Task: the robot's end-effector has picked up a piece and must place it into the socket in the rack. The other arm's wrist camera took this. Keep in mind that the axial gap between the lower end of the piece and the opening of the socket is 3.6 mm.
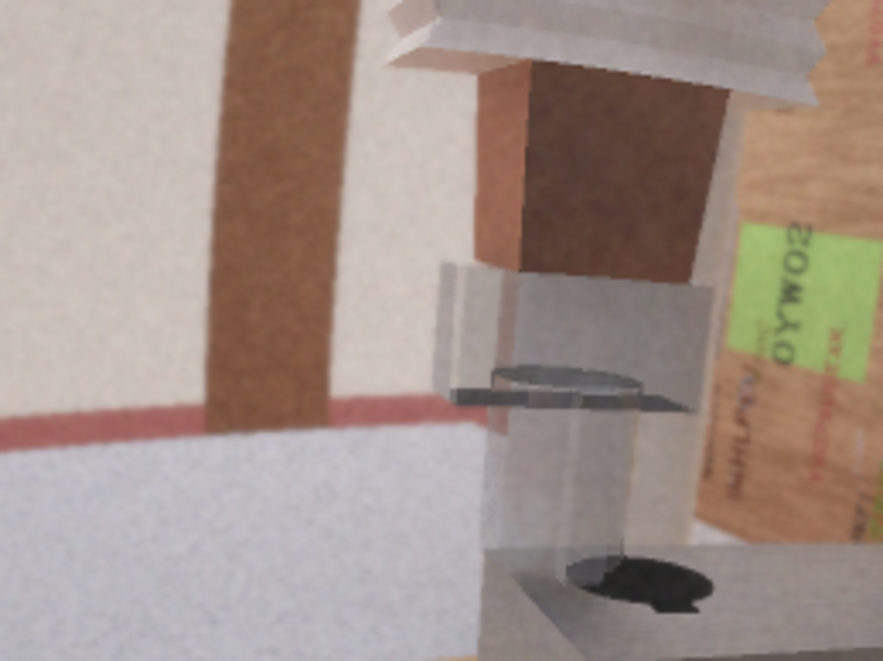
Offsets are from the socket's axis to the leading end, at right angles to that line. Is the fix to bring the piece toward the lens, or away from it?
Away from the lens, 5 mm.

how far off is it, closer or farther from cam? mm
closer, 5 mm

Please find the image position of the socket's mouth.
(639, 579)

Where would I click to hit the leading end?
(550, 555)

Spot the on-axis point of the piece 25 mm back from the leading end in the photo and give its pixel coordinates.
(567, 372)

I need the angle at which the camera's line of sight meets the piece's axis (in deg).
73

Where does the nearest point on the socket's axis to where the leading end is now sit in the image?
(642, 554)

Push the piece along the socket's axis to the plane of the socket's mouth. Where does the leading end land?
(548, 580)

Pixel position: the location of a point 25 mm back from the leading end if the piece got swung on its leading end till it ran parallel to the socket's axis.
(567, 372)

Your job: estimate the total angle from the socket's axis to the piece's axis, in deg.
0
